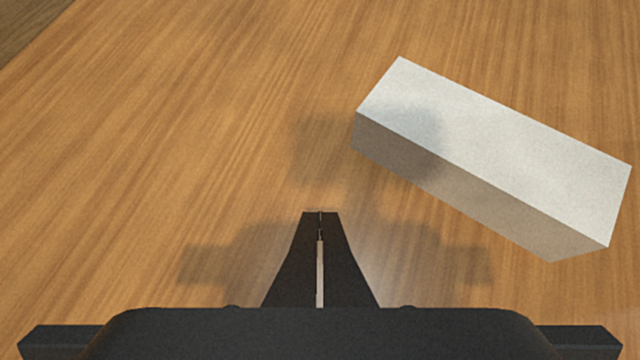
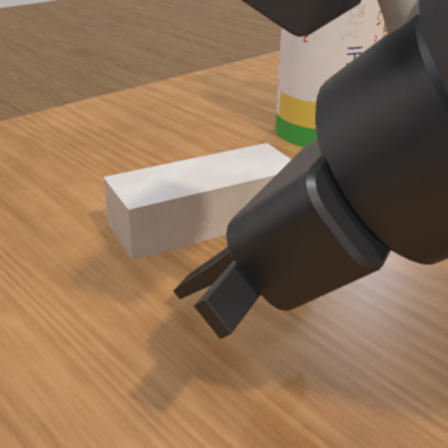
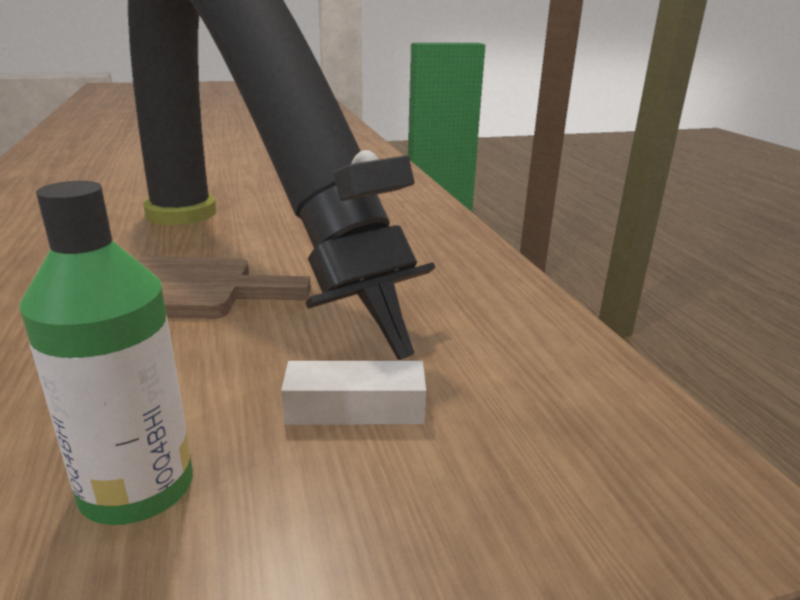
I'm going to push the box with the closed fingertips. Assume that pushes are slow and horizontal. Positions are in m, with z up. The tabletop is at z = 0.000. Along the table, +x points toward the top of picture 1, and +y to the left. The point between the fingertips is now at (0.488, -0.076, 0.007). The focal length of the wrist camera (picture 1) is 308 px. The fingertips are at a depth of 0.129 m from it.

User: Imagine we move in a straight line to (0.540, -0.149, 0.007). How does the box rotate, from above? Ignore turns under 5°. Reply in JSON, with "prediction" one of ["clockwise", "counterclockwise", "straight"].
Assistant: {"prediction": "clockwise"}

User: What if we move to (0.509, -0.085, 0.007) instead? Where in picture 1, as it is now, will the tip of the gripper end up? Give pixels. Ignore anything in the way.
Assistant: (342, 173)

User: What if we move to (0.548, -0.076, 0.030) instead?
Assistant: (320, 67)
